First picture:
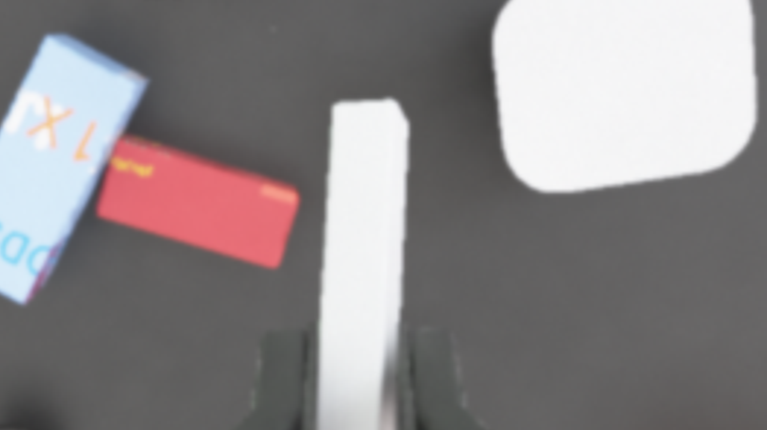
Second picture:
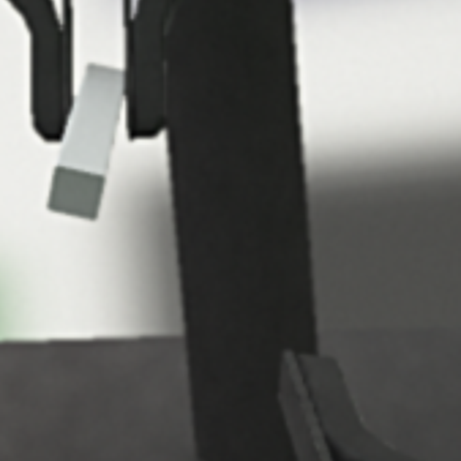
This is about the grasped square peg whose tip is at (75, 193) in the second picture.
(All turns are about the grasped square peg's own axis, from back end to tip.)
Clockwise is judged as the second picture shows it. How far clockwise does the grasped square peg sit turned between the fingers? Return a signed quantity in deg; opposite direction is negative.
15
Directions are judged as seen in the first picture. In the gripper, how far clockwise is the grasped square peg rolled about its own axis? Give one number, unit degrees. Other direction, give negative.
-15
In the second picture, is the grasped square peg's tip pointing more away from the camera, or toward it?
toward
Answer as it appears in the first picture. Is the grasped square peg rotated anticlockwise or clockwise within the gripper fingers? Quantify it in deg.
anticlockwise, 15°
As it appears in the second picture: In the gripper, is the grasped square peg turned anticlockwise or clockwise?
clockwise
